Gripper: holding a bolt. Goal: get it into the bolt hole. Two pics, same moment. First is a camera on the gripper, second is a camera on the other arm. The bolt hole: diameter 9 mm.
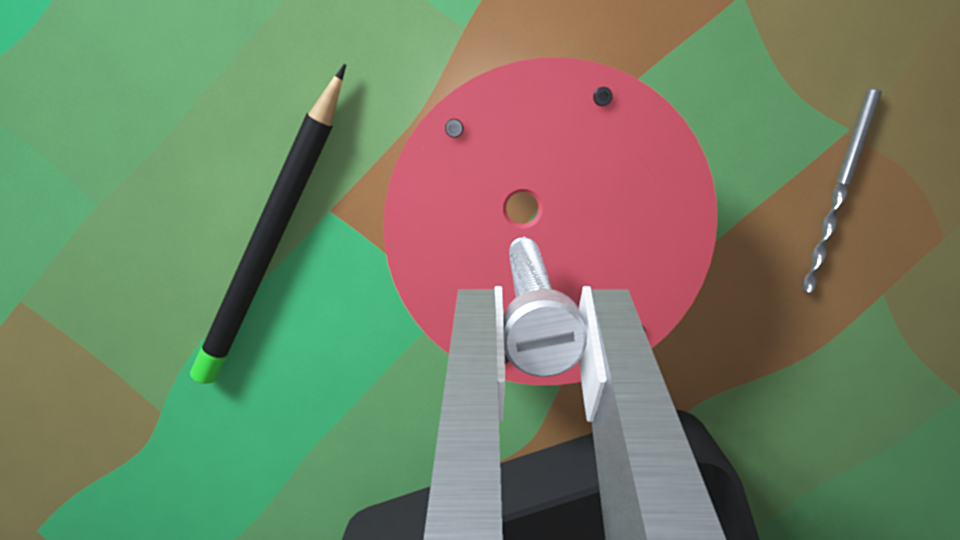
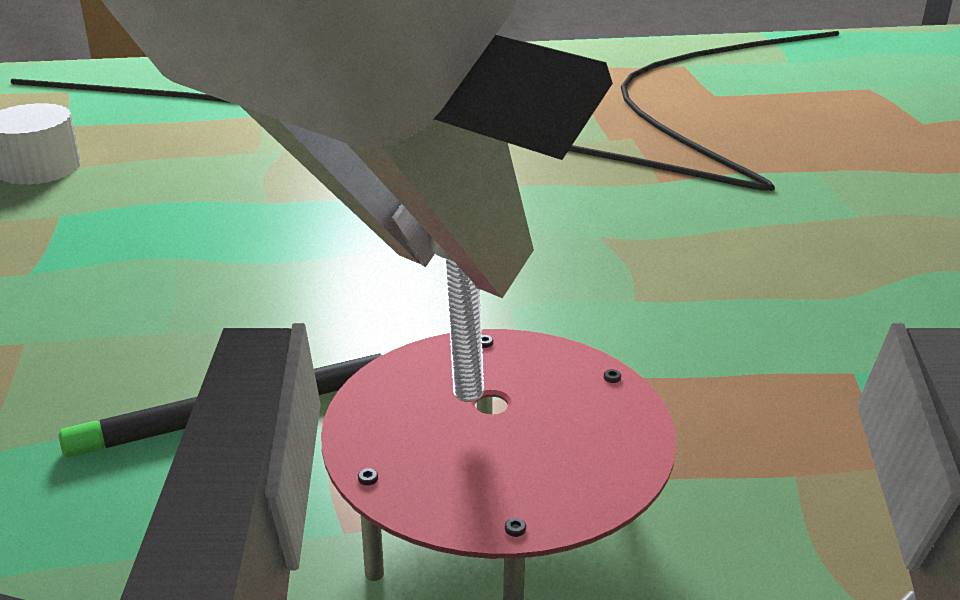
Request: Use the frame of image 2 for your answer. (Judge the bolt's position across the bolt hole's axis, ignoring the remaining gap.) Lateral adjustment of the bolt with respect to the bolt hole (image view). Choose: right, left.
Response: Right
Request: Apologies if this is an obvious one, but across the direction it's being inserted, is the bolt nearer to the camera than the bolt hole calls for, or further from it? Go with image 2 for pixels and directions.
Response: nearer
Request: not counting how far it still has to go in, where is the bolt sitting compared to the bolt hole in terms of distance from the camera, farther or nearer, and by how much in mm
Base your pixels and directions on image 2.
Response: nearer, 7.9 mm
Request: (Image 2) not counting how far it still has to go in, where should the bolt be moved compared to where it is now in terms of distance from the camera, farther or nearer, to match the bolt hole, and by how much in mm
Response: farther, 7.9 mm
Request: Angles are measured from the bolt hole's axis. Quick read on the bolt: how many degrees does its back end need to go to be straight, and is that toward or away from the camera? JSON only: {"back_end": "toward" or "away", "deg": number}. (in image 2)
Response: {"back_end": "away", "deg": 4}
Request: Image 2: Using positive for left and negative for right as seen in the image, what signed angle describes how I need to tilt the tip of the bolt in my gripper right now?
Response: 2°
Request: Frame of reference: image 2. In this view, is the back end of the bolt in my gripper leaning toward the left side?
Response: Yes
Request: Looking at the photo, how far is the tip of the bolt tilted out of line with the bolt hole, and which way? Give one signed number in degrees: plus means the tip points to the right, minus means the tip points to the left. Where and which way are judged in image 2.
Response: 2°
